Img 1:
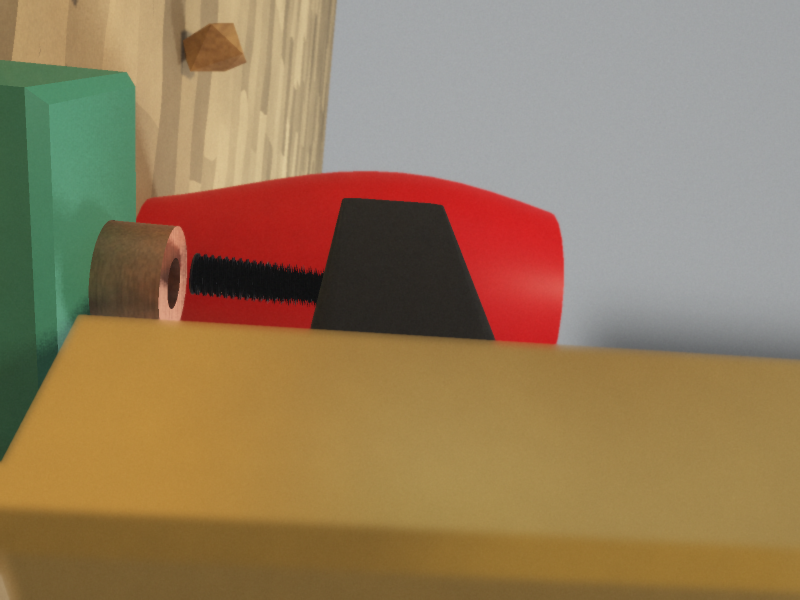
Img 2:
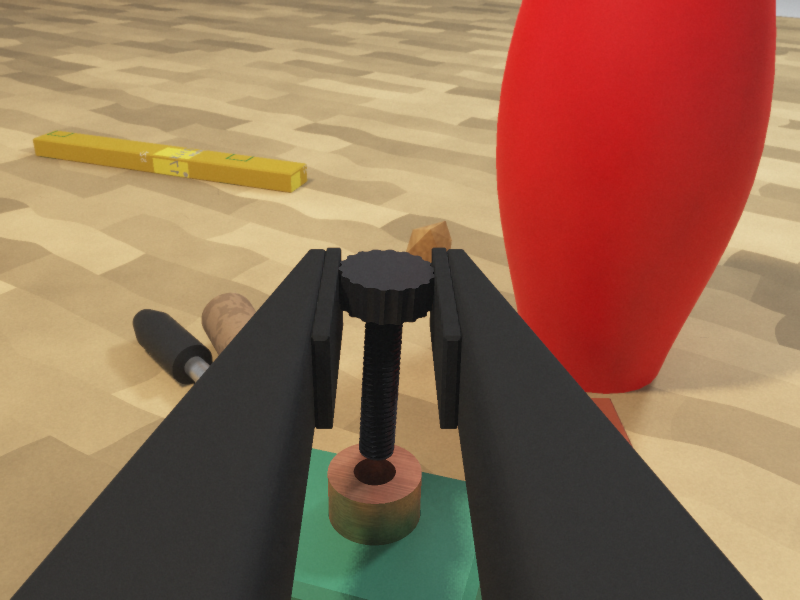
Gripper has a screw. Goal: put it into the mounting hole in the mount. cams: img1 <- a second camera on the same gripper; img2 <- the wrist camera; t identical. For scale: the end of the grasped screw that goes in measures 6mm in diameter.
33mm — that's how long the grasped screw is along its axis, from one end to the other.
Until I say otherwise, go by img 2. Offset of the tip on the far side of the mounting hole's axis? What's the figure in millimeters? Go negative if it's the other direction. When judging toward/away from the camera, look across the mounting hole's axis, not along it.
3.0
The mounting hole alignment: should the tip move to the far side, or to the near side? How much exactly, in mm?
Near side, 3.0 mm
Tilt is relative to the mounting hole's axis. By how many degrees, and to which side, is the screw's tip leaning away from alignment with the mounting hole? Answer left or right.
2 degrees, left
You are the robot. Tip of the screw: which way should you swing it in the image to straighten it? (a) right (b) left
a
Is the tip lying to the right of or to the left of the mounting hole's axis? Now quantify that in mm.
Right, 0.2 mm
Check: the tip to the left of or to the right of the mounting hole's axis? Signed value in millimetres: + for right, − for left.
0.2
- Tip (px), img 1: [193, 273]
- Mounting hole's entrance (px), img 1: [173, 283]
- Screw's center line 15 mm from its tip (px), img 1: [301, 286]
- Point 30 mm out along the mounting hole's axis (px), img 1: [395, 302]
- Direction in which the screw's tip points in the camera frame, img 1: [-0.99, -0.11, -0.07]
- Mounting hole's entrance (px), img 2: [374, 471]
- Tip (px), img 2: [376, 450]
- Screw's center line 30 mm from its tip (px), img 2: [386, 289]
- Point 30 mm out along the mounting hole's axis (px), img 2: [376, 310]
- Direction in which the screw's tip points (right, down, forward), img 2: [-0.05, 0.89, 0.45]
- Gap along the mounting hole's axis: 1.9 mm
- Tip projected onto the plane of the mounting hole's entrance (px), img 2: [376, 459]
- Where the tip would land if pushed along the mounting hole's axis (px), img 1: [179, 272]
